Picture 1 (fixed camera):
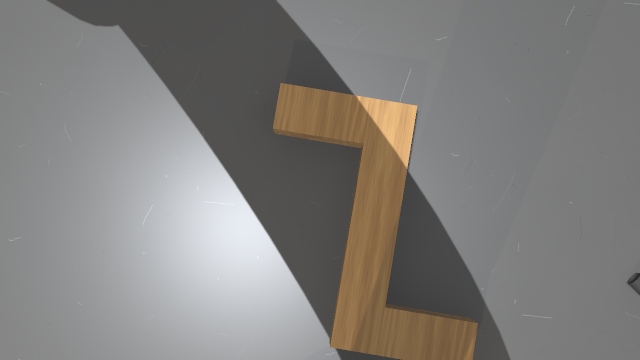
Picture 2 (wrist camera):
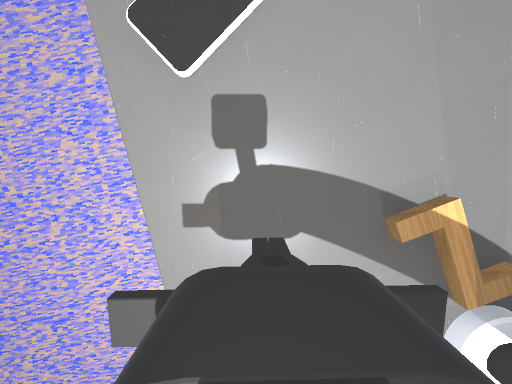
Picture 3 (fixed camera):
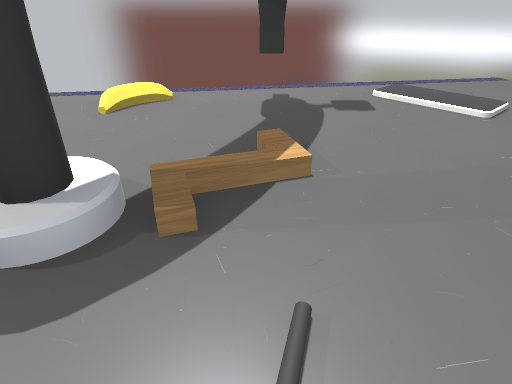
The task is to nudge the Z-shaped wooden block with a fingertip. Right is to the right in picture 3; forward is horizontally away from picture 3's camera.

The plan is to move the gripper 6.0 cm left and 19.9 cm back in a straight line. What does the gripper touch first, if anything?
Nothing
